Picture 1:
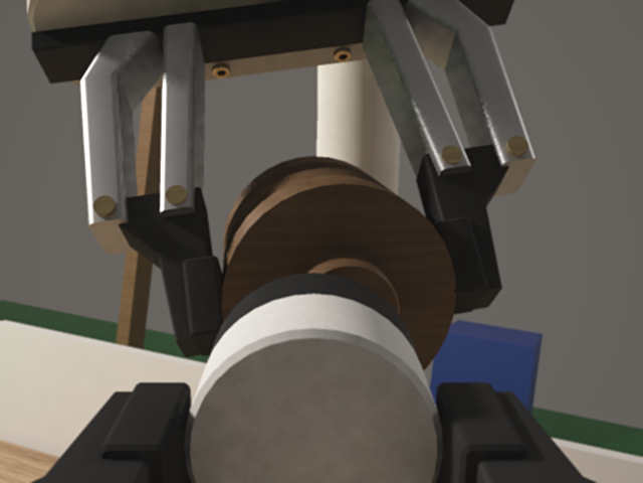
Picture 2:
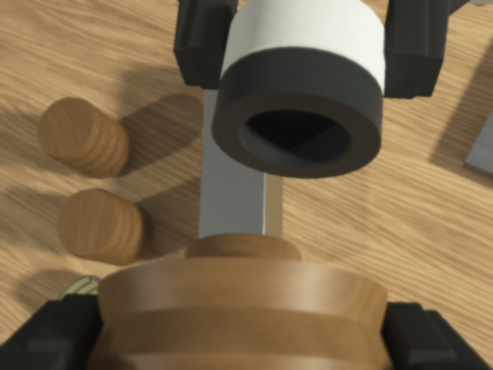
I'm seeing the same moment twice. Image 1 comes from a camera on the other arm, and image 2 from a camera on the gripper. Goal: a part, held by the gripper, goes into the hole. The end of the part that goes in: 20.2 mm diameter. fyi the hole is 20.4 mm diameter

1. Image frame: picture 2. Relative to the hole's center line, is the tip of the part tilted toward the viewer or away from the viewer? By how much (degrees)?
Away, 0.4°

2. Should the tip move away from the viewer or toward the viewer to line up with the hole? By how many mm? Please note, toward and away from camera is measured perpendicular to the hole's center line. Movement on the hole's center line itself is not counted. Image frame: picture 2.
Away, 0.1 mm

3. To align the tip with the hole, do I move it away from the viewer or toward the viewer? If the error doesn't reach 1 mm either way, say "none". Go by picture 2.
none

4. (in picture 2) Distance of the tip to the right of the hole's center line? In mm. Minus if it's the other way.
-6.5

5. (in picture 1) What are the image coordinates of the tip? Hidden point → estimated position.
(348, 315)

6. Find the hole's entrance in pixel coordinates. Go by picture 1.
(313, 371)

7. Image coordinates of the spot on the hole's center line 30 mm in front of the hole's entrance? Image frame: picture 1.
(313, 307)

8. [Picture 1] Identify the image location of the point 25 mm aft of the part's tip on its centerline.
(329, 277)

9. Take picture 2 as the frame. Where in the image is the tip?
(243, 251)

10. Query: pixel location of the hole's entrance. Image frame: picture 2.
(294, 141)

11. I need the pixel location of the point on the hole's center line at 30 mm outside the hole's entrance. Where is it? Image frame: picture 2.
(275, 297)

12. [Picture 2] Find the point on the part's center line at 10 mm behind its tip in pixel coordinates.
(241, 310)

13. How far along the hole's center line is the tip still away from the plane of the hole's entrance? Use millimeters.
23.0 mm

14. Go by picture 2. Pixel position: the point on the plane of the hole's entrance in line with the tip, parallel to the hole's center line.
(260, 136)

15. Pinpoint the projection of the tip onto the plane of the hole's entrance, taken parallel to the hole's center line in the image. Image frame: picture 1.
(355, 366)
